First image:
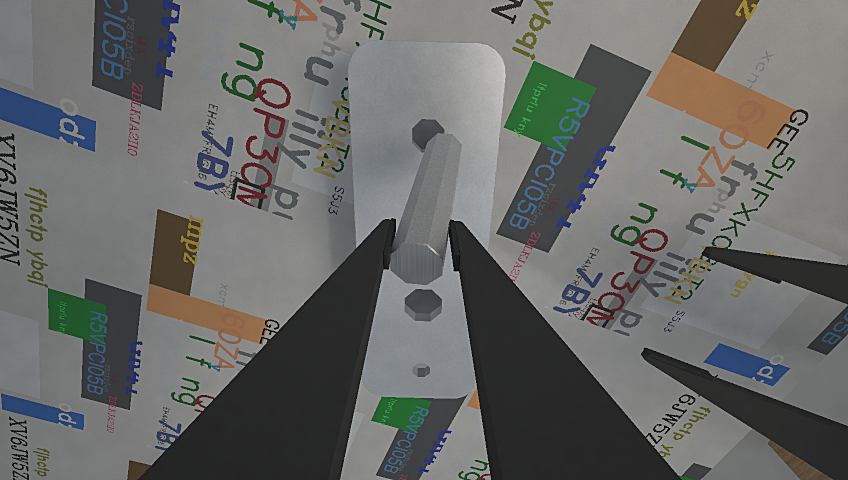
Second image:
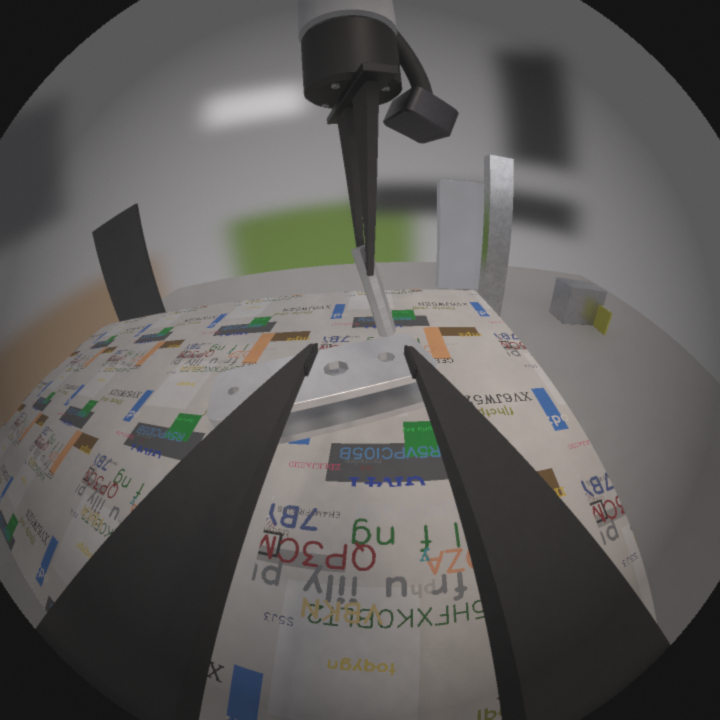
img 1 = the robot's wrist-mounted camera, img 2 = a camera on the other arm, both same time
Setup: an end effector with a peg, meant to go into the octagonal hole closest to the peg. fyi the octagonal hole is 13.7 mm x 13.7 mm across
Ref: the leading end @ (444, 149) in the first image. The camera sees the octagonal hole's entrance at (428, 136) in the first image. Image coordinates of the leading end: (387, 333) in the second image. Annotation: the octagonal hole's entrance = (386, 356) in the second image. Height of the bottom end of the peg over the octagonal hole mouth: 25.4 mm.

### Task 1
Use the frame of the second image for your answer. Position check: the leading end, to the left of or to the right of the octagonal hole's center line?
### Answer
Right
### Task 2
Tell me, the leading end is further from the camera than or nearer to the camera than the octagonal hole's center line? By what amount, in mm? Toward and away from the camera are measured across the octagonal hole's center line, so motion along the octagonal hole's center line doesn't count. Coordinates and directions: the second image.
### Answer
5.8 mm nearer
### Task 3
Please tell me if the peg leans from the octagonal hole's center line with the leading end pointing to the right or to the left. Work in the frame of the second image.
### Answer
Right
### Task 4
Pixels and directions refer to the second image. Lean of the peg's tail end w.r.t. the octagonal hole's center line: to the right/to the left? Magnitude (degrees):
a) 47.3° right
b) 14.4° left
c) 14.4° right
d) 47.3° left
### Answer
b
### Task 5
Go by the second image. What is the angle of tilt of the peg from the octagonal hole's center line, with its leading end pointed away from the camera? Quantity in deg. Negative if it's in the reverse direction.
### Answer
-2.6
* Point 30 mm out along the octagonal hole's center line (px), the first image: (428, 149)
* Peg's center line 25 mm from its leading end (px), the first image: (436, 181)
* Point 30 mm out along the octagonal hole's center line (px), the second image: (385, 324)
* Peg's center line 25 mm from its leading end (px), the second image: (378, 302)
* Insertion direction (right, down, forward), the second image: [0.07, 0.83, 0.56]
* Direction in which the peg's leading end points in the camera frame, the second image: [0.31, 0.82, 0.48]
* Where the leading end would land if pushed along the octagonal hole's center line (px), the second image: (388, 360)
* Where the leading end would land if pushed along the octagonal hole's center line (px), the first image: (441, 138)
